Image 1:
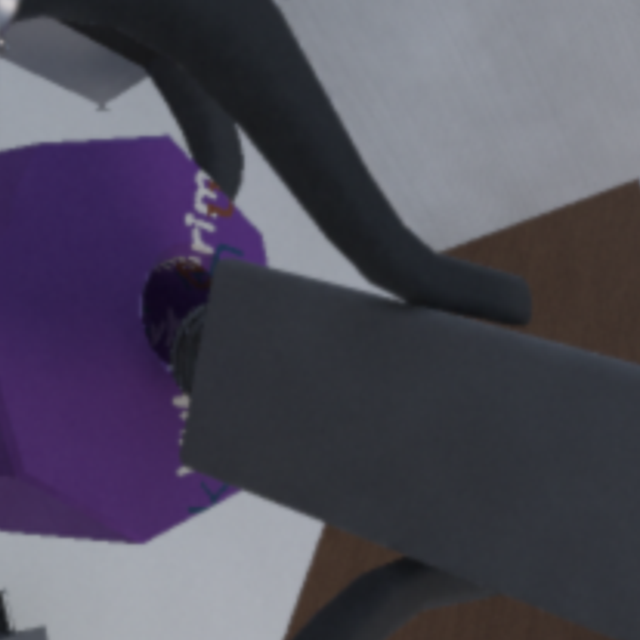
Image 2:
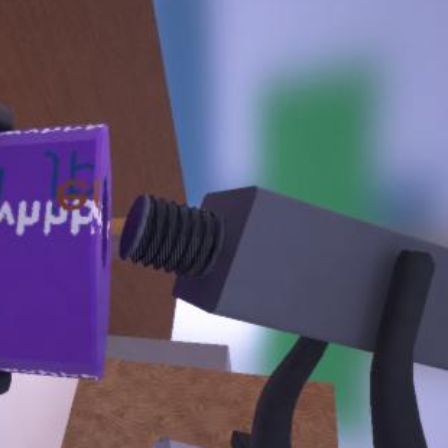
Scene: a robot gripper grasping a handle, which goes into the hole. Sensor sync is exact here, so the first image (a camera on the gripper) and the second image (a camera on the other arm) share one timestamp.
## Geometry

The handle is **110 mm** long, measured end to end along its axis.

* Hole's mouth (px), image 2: (104, 223)
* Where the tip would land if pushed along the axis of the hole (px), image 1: (191, 355)
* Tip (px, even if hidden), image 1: (218, 354)
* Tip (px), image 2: (130, 226)
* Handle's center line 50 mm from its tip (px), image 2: (352, 287)
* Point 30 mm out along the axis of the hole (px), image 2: (263, 221)
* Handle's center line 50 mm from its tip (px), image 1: (451, 430)
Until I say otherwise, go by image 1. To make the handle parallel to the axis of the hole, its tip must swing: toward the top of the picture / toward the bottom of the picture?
Down
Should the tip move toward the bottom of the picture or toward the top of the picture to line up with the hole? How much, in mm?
Up, 6.0 mm
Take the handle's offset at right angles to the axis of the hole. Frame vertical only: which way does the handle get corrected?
Toward the top
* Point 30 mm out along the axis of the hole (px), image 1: (363, 303)
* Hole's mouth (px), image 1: (194, 314)
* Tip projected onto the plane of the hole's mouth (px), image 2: (106, 226)
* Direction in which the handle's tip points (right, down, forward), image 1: [-0.69, -0.24, 0.69]
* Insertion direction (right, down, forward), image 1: [-0.88, -0.02, 0.47]
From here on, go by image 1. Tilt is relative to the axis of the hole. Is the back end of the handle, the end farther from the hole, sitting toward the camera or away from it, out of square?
Toward the camera
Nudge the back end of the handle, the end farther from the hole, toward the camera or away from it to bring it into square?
Away from it
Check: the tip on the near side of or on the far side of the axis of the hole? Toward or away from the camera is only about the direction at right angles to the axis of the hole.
Near side
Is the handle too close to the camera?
Yes.
